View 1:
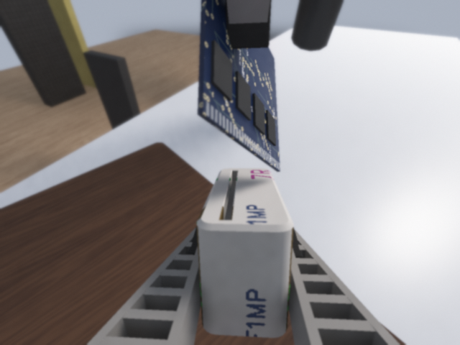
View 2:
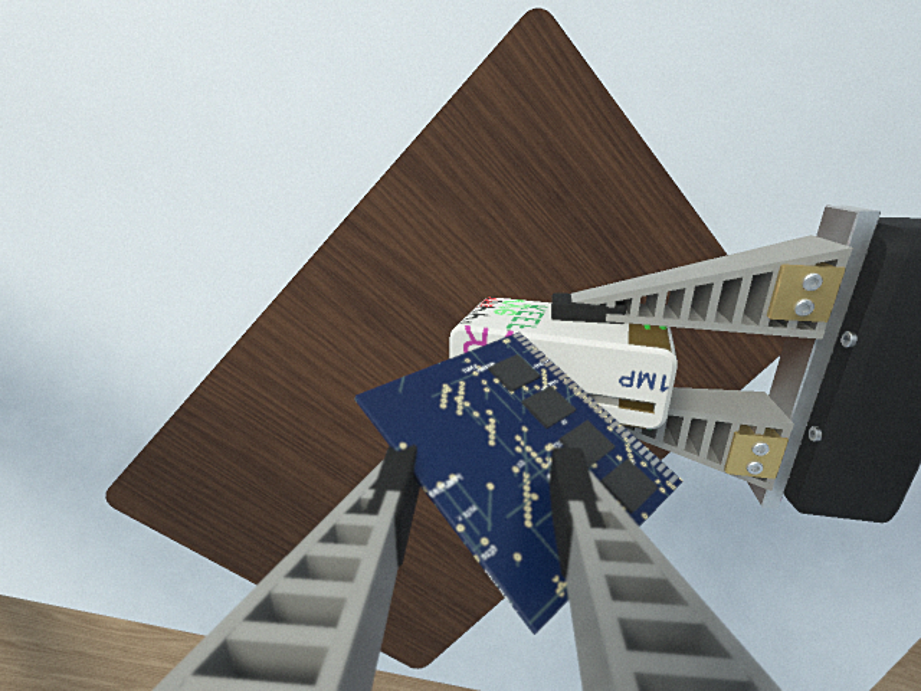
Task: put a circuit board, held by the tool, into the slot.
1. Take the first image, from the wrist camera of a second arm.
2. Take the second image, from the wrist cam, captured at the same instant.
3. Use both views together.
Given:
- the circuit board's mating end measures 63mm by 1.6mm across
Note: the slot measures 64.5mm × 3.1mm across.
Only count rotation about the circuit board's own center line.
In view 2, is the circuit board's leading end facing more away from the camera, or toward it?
Away
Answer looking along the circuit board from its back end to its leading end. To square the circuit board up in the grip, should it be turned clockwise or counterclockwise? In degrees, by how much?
Counterclockwise, 24 degrees
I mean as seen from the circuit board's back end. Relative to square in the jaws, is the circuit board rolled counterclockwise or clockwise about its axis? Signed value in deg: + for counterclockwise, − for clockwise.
-24
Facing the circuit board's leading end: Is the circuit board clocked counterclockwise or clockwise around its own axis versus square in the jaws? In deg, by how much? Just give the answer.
Counterclockwise, 24 degrees
